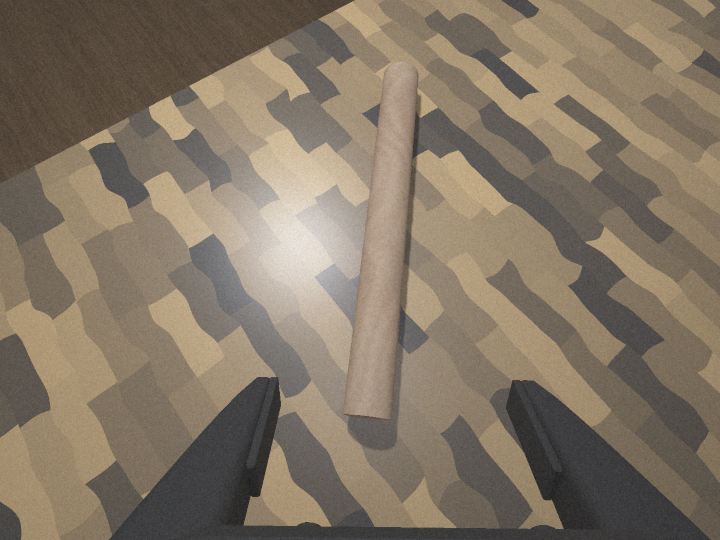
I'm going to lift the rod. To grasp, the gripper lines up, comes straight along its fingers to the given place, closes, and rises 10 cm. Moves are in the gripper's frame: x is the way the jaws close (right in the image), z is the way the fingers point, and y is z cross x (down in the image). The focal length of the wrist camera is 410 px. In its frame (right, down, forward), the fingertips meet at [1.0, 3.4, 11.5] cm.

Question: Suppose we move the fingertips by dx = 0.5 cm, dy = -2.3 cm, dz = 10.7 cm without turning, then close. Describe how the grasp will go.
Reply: The fingers miss it, and close on air.
